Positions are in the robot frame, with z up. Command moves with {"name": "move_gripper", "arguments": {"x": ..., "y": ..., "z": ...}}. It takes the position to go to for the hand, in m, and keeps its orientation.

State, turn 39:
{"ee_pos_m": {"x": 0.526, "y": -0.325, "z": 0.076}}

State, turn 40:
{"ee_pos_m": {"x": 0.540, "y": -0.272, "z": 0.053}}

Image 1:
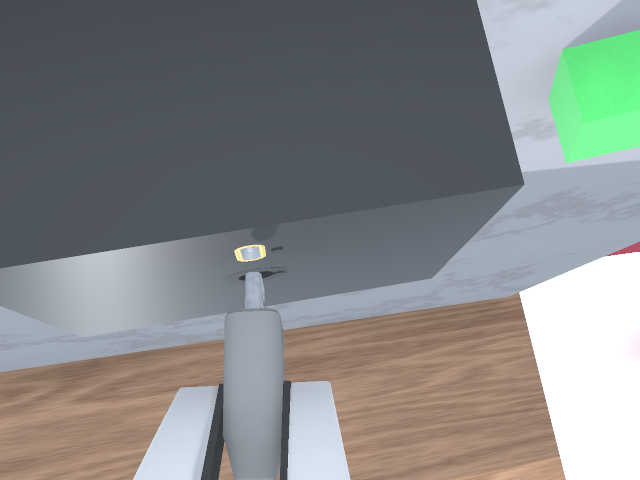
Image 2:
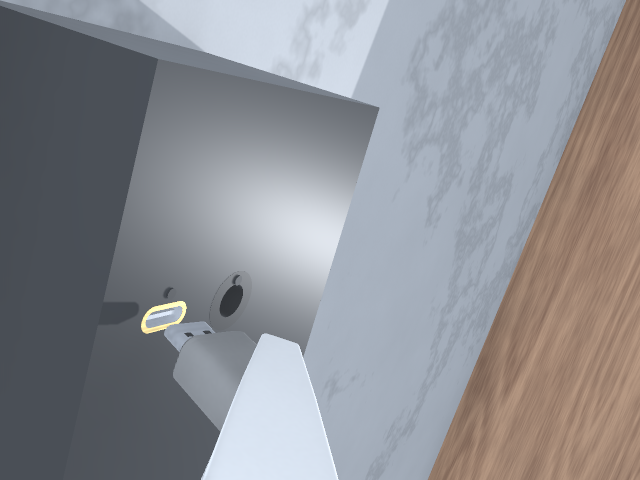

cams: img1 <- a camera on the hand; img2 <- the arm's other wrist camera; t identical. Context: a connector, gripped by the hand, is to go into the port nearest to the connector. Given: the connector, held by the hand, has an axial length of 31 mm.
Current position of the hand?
{"x": 0.540, "y": -0.272, "z": 0.053}
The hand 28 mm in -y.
{"name": "move_gripper", "arguments": {"x": 0.540, "y": -0.300, "z": 0.053}}
